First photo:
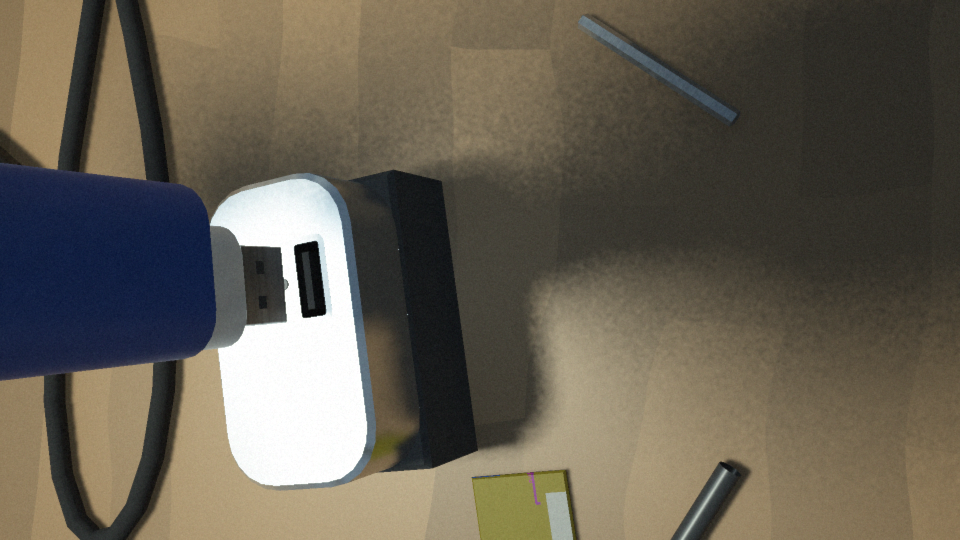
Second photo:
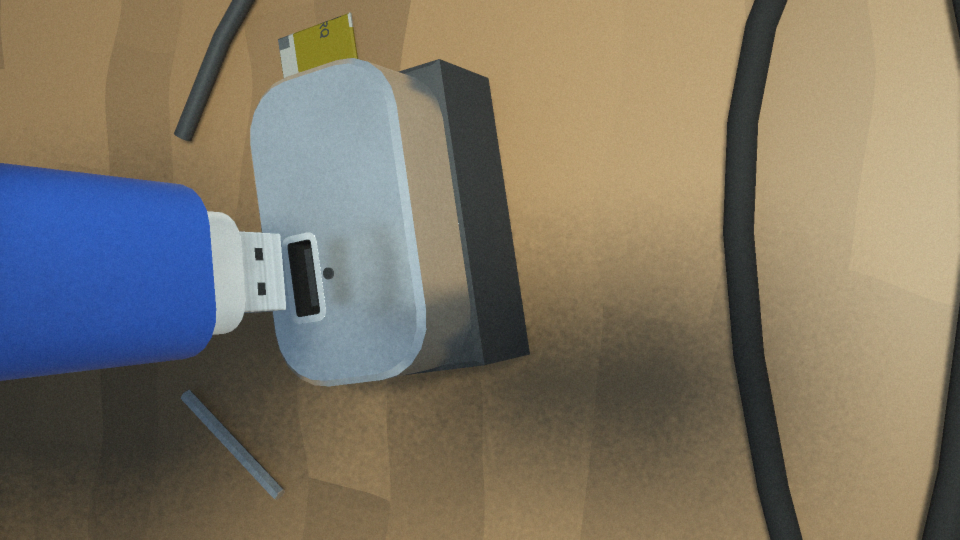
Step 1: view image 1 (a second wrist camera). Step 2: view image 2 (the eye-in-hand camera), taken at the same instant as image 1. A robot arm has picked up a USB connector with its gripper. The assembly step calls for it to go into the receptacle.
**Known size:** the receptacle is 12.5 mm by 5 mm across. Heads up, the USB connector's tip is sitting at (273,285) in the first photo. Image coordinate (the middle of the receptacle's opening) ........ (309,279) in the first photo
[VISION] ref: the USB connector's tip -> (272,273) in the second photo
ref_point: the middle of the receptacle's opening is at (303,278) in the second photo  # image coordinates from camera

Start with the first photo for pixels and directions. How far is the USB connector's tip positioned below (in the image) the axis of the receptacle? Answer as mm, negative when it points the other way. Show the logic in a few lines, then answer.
Tip at (273,285), receptacle at (309,279)
Gap along the axis ≈ 8.6 mm
Pushed straight in, it lands at (306,285)
Its miss has a component of 6.3 px down in the image
Scale that way ≈ 6.02 px/mm
Offset = 6.3 / 6.02 = 1.0 mm
So: 1.0
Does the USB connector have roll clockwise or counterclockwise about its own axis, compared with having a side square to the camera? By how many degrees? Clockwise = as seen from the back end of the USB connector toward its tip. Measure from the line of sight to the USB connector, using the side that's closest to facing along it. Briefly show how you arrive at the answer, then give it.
Across its tip, its midline runs from (270,248) to (277,323)
Square to the camera, that would run from (273,247) to (274,323)
So it's rolled about 5° counterclockwise
So: Counterclockwise, 5°
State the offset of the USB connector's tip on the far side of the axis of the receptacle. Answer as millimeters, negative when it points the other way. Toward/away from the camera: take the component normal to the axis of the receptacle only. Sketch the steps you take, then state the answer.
The first photo: tip at (273,285), receptacle at (309,279)
The second photo: tip at (272,273), receptacle at (303,278)
Let g be the gap along the axis, d the offset away from the first photo's camera, and s the offset downward in the first photo
s ≈ 1.0 mm
In the first photo it looks 5.6 mm out along the axis: 0.58 g + 0.81 d = 5.6
In the second photo it looks 4.7 mm out along the axis: 0.62 g - 0.78 d - 0.03 s = 4.7
Solving: g = 8.6 mm, d = 0.8 mm
So: 0.8
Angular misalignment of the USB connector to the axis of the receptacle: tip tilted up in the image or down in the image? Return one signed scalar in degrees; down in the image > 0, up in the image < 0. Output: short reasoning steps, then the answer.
Tip at (273,285)
10 mm back along its center line: (230,286)
If it were straight, that would be at (231,285)
The difference has a component of 1.1 px down in the image
At about 6.78 px/mm, that's 1.1 / 6.78 = 0.2 mm
Its back end leans asin(0.2 / 10) = 1° that way, so its tip points up in the image
So: -1
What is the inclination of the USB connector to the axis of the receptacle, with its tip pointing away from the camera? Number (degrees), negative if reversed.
-1
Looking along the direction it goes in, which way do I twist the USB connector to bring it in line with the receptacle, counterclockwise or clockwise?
Twist it 3° counterclockwise.
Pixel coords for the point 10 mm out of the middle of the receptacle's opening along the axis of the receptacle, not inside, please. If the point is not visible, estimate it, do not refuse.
(272,279)
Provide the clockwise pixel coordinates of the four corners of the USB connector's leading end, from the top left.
(259,249), (282,246), (288,322), (265,324)
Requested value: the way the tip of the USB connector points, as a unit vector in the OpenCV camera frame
[0.44, 0.00, 0.90]
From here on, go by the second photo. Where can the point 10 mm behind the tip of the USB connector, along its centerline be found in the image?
(229,273)
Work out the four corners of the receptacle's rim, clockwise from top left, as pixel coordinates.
(287,243), (310,238), (320,313), (296,317)
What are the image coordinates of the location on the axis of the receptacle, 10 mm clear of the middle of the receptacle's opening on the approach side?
(263,279)
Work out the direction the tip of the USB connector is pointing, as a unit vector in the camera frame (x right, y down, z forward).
[0.44, 0.00, 0.90]
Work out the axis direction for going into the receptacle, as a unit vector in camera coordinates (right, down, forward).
[0.46, -0.01, 0.89]
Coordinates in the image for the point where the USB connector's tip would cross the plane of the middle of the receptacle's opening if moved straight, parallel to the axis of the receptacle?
(307,272)
